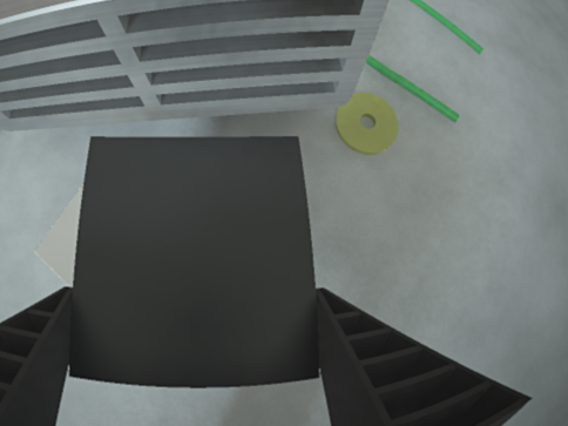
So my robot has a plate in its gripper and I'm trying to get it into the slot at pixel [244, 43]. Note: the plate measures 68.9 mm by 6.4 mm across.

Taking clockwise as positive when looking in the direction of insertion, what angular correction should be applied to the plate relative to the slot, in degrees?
-8.7°

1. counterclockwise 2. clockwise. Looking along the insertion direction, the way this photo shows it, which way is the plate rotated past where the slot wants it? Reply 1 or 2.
2

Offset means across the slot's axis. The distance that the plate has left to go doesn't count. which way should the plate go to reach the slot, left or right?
right

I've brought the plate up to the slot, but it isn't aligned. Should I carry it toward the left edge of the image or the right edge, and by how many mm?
The right edge, 17 mm

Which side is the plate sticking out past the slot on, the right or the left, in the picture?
left

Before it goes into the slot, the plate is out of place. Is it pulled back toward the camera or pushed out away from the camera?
Pushed out

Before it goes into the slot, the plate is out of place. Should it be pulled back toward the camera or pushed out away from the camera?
Pulled back

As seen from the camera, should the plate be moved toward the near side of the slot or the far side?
near

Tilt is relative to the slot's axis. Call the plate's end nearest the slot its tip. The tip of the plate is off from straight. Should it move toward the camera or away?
toward

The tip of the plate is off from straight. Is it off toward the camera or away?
away

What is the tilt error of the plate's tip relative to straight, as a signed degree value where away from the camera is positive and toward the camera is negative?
+2.8°
